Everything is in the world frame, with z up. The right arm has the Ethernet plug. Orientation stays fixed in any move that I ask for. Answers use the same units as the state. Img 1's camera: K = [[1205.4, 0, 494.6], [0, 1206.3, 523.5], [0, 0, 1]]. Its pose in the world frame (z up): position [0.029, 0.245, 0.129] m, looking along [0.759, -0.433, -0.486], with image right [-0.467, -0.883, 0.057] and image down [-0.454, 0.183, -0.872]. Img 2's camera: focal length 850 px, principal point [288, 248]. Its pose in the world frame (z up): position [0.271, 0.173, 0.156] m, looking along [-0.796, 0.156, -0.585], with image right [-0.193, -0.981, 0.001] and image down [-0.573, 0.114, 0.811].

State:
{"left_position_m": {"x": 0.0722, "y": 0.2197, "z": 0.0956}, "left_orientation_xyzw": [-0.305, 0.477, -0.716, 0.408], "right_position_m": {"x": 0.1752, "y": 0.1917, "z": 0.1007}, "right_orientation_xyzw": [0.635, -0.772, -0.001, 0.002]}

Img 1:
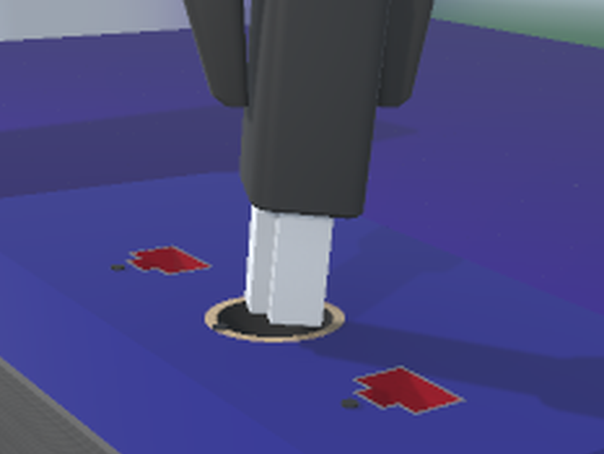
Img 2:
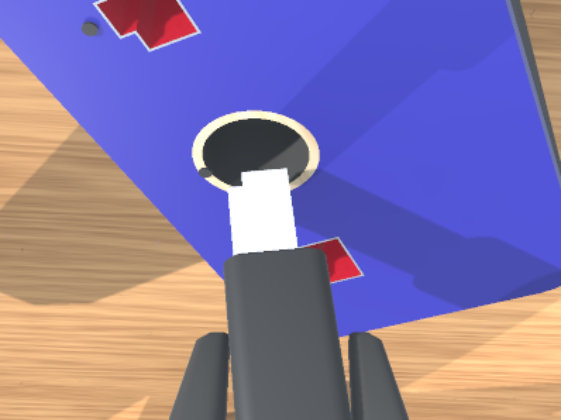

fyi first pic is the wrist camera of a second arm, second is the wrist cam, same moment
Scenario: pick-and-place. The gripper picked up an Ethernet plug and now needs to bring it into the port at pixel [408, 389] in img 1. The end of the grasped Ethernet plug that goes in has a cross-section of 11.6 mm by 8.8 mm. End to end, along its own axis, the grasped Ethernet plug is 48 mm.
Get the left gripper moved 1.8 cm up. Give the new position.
{"x": 0.0722, "y": 0.2197, "z": 0.1136}

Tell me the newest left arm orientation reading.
[-0.305, 0.477, -0.716, 0.408]
